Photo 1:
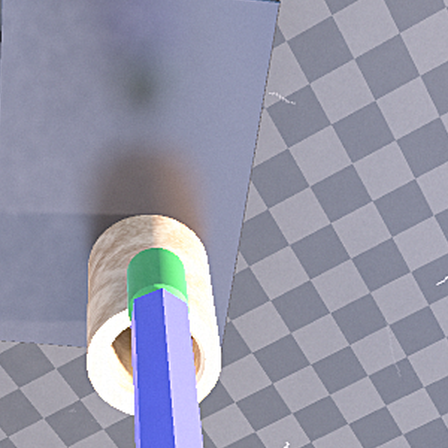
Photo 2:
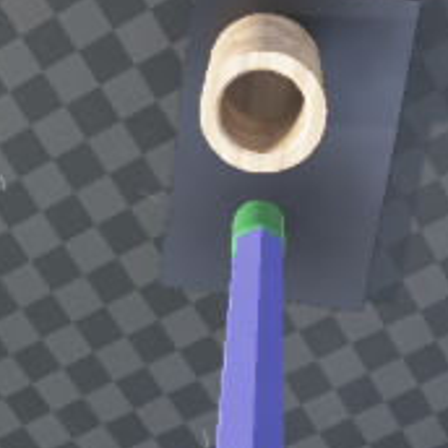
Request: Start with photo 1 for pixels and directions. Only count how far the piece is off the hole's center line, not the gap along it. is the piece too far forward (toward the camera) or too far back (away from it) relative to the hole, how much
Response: too far forward, 19.1 mm
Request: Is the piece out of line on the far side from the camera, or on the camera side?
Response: On the camera side, 19.1 mm.
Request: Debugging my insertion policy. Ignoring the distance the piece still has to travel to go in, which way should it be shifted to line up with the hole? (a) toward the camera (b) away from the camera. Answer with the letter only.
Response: b
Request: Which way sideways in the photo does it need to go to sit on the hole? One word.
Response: left
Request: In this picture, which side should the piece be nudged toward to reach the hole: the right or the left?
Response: It should be nudged toward the left.
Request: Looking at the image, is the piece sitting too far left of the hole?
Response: No
